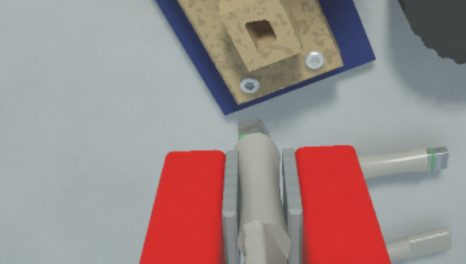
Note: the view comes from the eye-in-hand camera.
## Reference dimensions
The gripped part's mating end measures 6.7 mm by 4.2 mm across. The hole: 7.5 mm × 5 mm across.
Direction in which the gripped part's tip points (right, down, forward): [-0.03, -0.49, 0.87]
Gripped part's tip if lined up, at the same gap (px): [266, 108]
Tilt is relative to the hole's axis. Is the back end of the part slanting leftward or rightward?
It slants rightward.
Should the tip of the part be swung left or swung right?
It should be swung right.
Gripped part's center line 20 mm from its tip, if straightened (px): [257, 215]
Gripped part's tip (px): [255, 131]
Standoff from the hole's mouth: 25.4 mm
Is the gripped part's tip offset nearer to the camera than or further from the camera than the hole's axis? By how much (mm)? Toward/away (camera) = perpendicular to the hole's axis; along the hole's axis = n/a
5.0 mm further
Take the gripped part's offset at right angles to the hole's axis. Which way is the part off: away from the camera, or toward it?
away
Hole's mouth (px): [262, 33]
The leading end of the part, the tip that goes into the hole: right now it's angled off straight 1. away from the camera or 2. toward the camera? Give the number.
1
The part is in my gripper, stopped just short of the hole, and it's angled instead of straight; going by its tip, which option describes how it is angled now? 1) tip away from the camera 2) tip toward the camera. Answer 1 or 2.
1
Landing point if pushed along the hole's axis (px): [253, 54]
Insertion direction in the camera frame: [0.00, -0.56, 0.83]
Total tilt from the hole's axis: 5°
